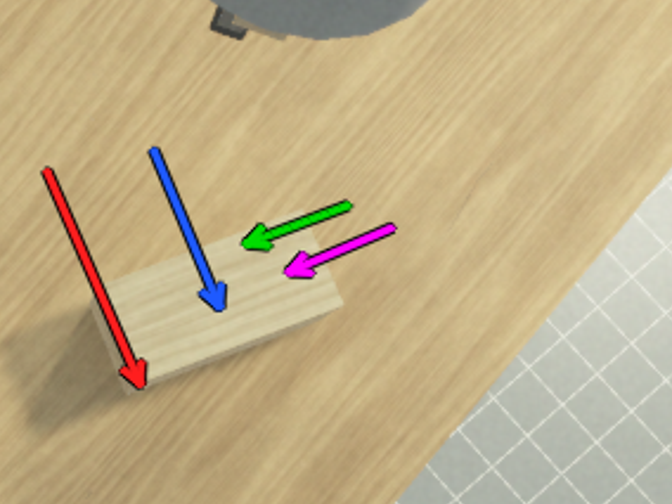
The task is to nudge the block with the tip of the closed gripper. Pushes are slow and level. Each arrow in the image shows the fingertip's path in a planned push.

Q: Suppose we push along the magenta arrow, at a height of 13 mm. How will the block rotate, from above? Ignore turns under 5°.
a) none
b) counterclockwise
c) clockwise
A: a
